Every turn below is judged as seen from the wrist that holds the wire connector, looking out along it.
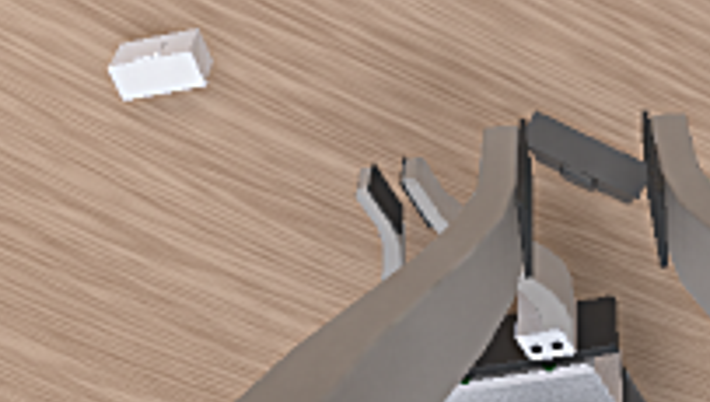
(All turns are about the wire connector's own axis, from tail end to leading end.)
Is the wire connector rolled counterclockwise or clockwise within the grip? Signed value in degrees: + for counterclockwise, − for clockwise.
-30
